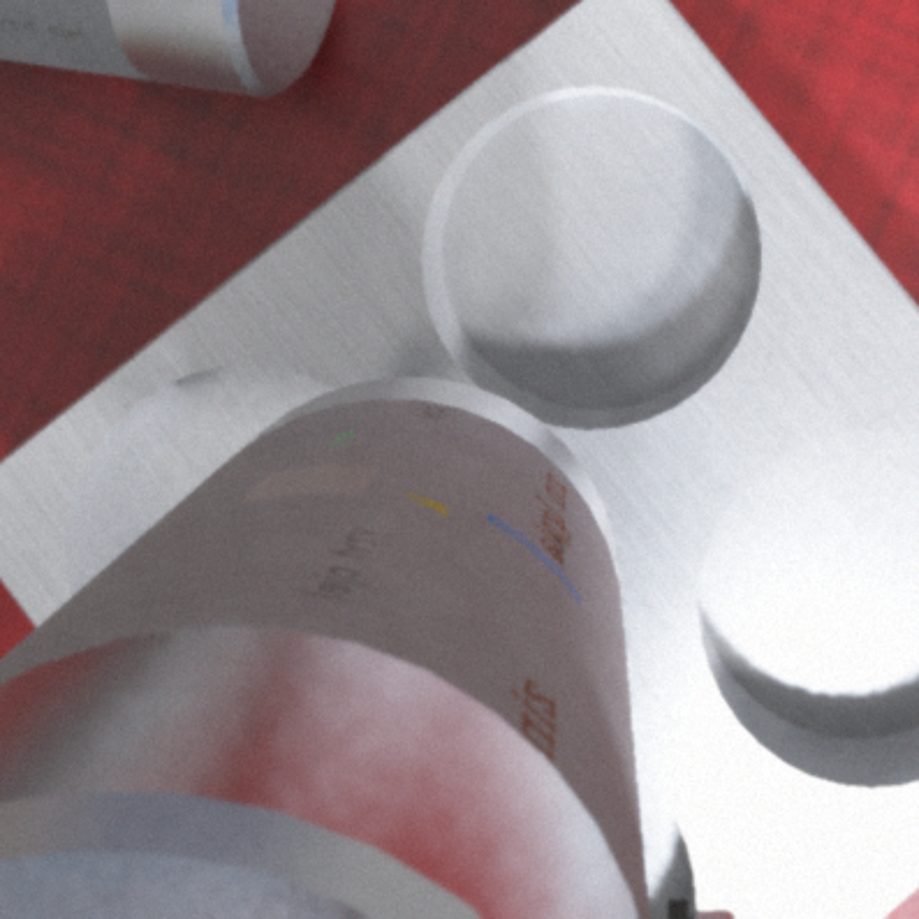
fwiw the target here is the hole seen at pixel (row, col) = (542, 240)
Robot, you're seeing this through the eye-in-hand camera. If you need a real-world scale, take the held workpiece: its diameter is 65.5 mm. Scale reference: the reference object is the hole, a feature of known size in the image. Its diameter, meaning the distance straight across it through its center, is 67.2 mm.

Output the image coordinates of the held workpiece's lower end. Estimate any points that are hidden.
(404, 591)
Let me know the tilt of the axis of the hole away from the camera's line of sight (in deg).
26
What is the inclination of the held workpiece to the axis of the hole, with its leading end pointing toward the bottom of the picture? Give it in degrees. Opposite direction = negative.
-1
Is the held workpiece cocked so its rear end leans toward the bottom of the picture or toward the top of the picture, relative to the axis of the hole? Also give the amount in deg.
1 degree down
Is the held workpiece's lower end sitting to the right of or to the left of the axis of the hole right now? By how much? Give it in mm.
42.7 mm right
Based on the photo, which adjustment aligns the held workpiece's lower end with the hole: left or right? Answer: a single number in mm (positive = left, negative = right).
42.7
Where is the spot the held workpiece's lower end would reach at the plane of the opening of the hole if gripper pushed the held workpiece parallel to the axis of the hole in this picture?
(463, 503)
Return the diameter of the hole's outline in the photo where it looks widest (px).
361
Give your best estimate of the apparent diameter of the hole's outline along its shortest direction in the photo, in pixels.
344
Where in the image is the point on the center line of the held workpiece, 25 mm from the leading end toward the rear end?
(375, 664)
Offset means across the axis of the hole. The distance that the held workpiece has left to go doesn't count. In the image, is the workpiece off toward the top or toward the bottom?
Top
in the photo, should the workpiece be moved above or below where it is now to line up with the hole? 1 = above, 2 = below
2
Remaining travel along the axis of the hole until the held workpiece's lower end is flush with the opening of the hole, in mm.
47.8 mm
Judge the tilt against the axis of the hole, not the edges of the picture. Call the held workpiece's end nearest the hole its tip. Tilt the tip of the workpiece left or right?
Right
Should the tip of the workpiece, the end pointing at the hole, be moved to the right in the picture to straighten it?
Yes
